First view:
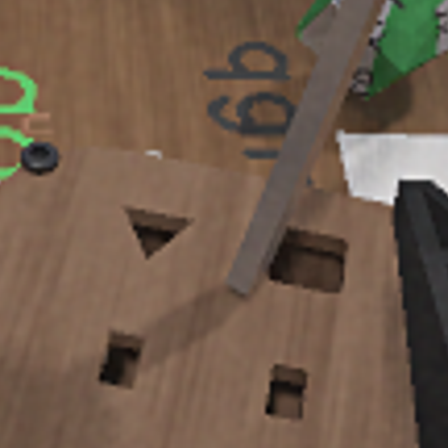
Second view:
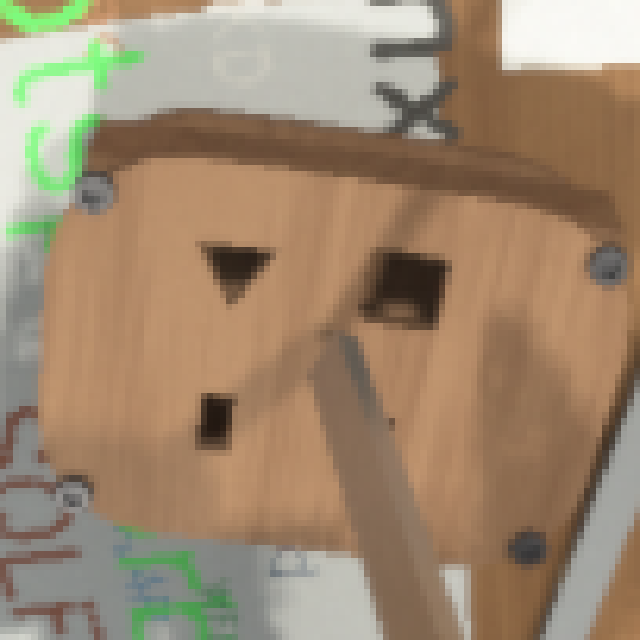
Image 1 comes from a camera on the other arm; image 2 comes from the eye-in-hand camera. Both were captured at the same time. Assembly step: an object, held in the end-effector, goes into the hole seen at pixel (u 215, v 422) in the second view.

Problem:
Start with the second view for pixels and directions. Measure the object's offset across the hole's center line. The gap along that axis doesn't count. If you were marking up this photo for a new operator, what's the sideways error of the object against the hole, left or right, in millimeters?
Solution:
Right, 14 mm
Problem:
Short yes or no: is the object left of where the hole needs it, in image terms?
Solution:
No
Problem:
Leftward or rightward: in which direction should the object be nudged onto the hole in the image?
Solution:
Leftward
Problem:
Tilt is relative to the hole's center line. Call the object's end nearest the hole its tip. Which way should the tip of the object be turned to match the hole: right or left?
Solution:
Right
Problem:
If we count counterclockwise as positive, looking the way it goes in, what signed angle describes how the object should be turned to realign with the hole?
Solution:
20°
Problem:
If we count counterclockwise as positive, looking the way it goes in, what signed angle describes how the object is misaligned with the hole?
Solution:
-20°
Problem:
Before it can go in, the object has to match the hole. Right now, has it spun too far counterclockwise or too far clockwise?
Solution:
clockwise
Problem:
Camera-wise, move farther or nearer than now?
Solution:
Farther
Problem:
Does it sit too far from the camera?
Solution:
No.
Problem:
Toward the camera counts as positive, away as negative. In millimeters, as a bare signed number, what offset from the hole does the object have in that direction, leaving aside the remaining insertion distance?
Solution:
13
